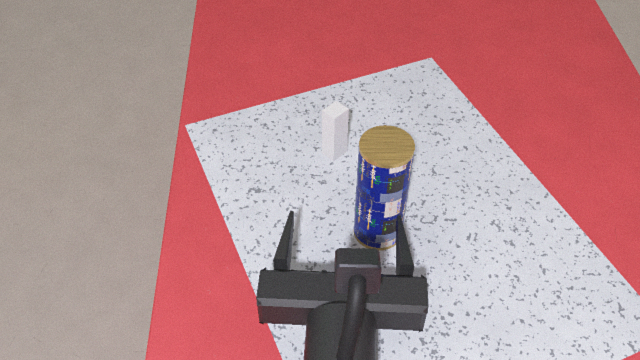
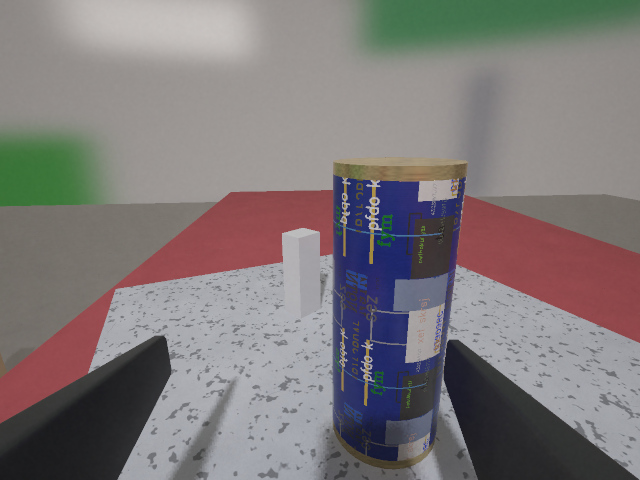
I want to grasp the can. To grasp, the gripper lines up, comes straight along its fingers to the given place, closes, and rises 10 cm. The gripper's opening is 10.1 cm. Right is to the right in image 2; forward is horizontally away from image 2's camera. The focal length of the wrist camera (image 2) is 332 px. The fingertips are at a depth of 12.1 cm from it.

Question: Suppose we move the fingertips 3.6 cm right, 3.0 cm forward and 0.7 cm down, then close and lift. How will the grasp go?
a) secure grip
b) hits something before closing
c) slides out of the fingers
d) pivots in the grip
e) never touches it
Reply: a

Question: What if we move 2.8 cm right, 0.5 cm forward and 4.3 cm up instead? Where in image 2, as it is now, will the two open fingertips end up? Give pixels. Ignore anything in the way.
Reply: (238, 239) and (537, 239)

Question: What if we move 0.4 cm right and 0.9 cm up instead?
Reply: (177, 333) and (460, 337)

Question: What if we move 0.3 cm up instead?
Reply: (167, 346) and (446, 350)

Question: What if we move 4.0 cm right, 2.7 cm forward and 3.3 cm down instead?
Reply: (287, 378) and (504, 382)
